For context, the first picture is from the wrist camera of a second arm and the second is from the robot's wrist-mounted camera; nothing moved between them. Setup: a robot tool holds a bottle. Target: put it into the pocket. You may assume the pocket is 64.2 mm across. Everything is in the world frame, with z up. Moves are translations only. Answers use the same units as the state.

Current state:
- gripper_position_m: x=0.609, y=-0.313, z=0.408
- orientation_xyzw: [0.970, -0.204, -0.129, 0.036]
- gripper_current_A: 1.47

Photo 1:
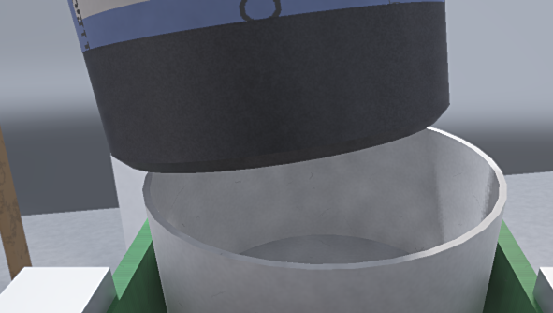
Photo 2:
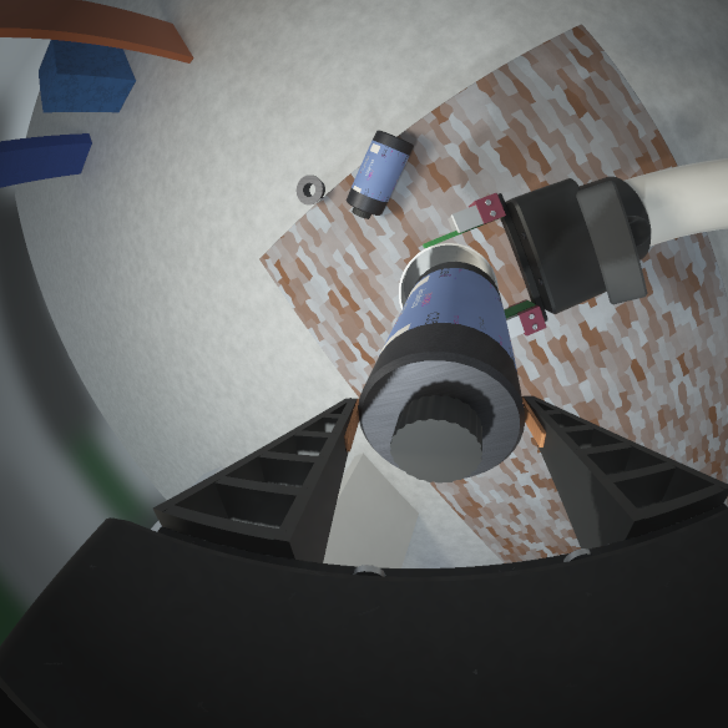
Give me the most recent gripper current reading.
1.47 A
